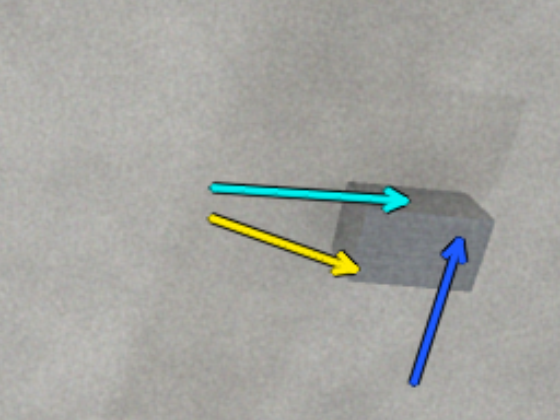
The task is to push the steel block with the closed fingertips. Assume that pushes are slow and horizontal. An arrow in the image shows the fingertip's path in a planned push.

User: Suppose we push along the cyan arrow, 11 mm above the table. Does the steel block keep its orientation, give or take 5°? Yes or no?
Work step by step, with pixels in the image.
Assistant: The push goes from (213, 187) to (404, 200).
In the image, it goes mostly right.
The center of mass is at (408, 235).
The push's line passes above the center of mass.
Pushing right, above the center of mass, turns it clockwise.
Answer: No
